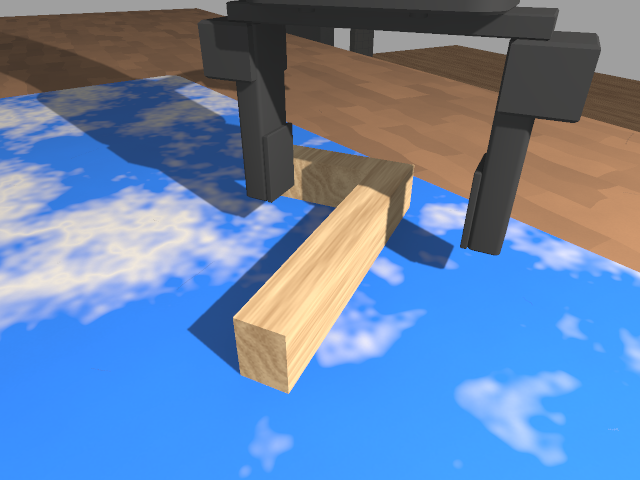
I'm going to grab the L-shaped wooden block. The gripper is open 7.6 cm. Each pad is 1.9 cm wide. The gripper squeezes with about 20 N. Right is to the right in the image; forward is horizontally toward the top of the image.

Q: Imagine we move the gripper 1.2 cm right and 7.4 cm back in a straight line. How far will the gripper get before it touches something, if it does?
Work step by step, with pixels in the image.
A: Path of the gripper's tip: (367, 213) to (438, 350)
Height above the table: 1.6 cm to 1.6 cm
After 5.2 cm, a finger hits the L-shaped wooden block at (310, 236).
Answer: About 5.2 cm
